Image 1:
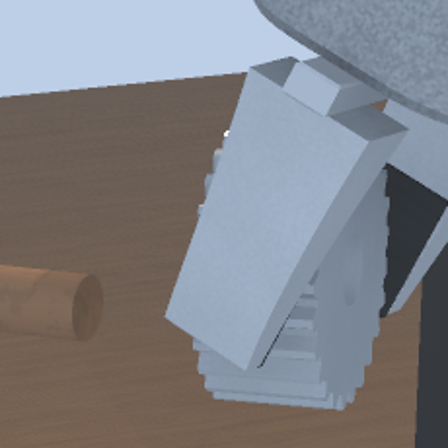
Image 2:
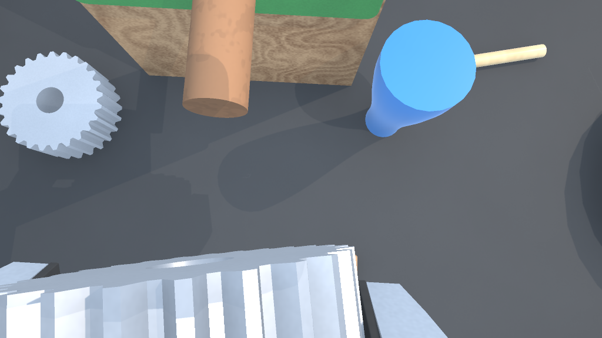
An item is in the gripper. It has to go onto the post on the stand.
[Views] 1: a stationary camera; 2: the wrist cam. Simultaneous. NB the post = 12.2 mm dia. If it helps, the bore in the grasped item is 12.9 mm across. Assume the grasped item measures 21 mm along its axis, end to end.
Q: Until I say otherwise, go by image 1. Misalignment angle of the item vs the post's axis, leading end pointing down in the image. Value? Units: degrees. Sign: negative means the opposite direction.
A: +2
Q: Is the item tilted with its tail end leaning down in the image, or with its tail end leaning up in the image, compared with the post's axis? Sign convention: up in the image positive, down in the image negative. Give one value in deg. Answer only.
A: +2
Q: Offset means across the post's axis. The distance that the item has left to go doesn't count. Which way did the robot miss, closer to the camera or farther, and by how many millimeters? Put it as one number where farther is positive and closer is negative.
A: -1.6 mm
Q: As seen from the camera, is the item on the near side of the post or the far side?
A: near
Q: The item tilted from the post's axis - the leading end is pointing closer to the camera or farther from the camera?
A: closer
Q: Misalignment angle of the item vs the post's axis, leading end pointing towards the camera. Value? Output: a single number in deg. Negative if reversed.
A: +8
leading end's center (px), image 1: (232, 260)
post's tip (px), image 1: (87, 308)
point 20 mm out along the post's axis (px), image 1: (188, 319)
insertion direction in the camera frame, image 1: [-0.80, -0.13, 0.59]
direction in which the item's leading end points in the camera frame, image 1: [-0.88, -0.10, 0.47]
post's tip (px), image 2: (215, 108)
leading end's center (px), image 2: (191, 262)
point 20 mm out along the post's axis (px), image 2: (206, 213)
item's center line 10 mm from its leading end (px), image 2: (195, 331)
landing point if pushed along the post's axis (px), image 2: (206, 87)
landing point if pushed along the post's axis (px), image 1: (91, 246)
